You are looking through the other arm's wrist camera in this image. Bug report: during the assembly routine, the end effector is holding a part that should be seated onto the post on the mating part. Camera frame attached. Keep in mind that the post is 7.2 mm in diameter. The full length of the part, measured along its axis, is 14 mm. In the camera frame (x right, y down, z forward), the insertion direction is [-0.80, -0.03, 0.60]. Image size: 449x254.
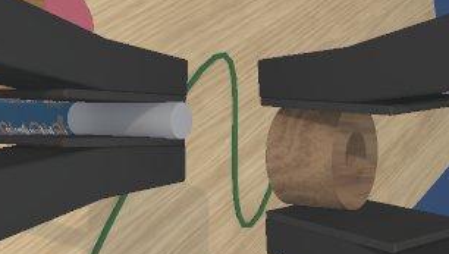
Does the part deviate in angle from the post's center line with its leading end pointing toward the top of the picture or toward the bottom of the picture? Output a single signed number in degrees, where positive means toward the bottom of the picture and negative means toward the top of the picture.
0

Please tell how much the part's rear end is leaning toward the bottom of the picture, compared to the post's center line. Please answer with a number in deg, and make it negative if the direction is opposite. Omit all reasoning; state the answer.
0

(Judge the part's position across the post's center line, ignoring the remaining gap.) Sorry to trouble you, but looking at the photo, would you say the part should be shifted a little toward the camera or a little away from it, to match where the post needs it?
toward

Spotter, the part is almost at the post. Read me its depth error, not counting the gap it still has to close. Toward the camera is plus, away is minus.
-20.2 mm

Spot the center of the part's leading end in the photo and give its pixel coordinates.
(291, 152)

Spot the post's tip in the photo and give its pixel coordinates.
(181, 120)

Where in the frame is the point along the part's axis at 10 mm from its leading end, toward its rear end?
(335, 154)

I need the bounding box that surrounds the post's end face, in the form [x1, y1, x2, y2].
[170, 102, 192, 138]

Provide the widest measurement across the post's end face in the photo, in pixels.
37 px

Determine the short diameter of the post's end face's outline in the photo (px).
22 px

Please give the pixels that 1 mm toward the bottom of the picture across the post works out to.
5.1

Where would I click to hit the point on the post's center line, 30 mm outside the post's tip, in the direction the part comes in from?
(320, 123)

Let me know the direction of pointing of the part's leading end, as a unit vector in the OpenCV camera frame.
[-0.80, -0.03, 0.60]

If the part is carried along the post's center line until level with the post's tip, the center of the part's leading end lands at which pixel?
(236, 149)
